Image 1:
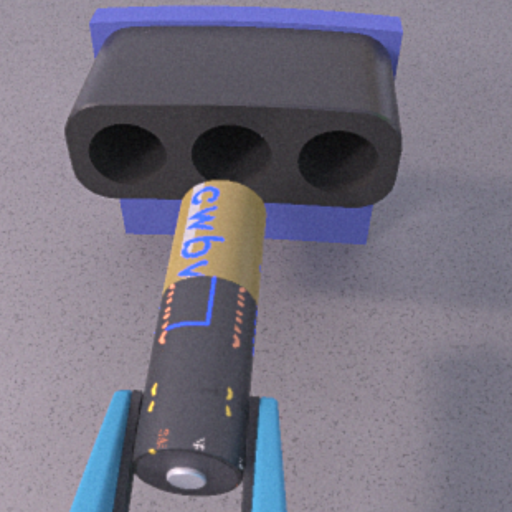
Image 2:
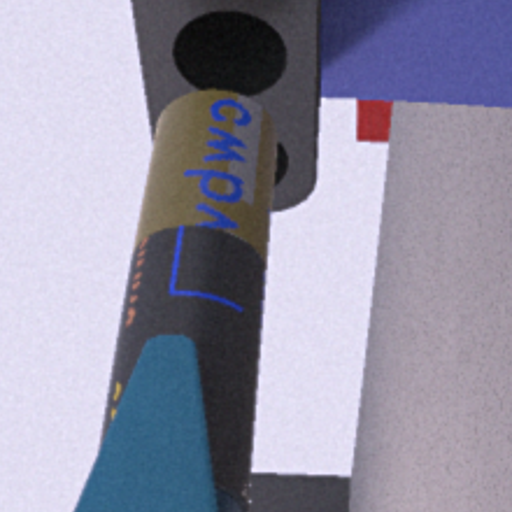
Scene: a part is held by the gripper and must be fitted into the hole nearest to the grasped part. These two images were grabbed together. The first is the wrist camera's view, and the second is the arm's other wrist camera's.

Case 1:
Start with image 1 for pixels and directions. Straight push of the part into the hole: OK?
Yes. It's lined up and straight, so guide it straight in.
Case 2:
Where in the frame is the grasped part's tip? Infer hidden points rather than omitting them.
[223, 211]
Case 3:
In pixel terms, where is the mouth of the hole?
[231, 157]
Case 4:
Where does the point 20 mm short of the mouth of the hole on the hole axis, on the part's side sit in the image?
[224, 207]
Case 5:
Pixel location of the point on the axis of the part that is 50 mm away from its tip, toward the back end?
[198, 384]
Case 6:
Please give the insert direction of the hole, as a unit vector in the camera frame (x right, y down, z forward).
[0.04, -0.86, 0.50]
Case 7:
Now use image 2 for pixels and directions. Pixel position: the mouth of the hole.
[229, 55]
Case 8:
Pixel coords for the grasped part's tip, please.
[217, 133]
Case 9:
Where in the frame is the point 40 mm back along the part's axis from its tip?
[191, 321]
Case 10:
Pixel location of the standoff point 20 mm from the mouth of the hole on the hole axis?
[219, 126]
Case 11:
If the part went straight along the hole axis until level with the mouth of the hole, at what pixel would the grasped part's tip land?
[228, 55]
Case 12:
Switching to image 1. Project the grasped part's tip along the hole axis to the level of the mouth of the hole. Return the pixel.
[231, 156]
